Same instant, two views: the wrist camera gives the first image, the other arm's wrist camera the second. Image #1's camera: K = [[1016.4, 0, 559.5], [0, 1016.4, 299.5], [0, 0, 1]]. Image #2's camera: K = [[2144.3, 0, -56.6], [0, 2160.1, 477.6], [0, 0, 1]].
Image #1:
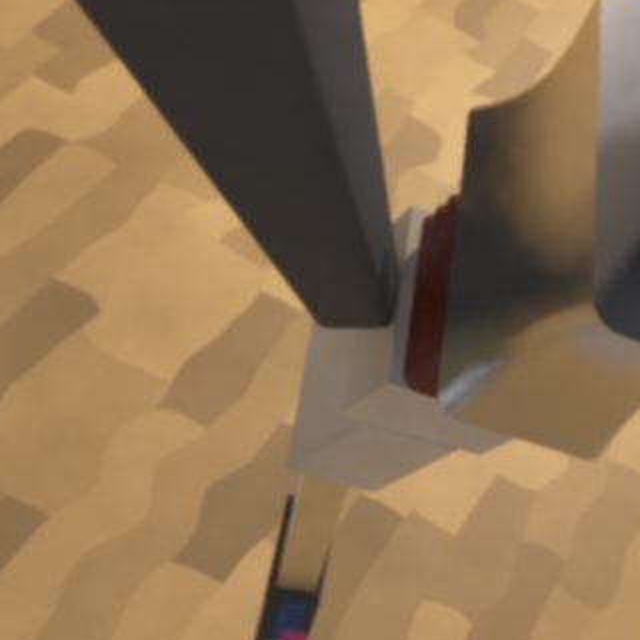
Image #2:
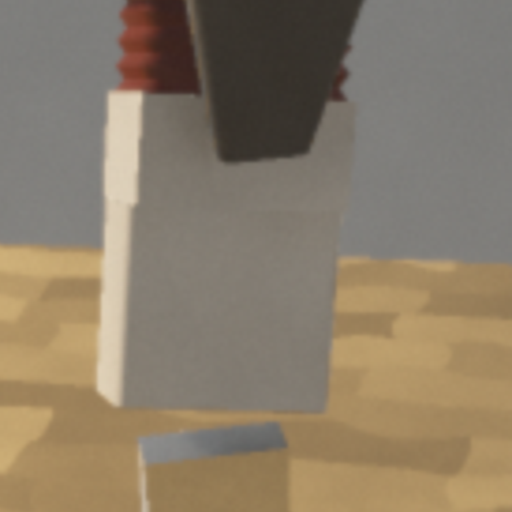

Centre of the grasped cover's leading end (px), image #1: (344, 402)
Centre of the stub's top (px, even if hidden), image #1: (339, 421)
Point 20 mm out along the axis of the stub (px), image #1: (365, 329)
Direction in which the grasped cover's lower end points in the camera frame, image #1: [-0.60, 0.37, 0.71]
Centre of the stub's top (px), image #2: (212, 442)
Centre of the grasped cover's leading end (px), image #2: (209, 402)
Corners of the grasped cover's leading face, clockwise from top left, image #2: (95, 391), (296, 396), (329, 415), (116, 409)
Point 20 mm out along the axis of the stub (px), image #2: (203, 257)
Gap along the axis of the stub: 4.5 mm
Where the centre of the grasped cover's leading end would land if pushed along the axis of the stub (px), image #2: (211, 442)
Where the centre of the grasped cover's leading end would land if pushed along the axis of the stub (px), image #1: (339, 421)

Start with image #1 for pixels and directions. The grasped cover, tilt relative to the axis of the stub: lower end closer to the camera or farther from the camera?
Farther

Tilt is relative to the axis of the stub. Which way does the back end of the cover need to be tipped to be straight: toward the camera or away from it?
The back end needs to be tipped away from the camera.

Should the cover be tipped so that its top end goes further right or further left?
left

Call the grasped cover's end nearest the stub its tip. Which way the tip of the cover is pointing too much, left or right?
It points too much to the left.

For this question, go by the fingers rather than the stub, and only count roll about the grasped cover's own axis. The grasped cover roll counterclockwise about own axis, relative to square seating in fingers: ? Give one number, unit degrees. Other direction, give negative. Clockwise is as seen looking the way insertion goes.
-3

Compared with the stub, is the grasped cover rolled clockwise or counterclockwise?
Counterclockwise

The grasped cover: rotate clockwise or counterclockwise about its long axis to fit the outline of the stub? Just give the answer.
Clockwise
